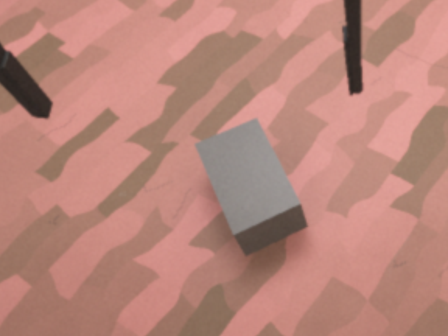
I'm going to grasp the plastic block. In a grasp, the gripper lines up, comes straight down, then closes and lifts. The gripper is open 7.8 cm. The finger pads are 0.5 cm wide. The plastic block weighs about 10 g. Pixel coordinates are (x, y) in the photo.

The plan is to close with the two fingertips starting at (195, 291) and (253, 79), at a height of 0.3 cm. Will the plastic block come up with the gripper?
No
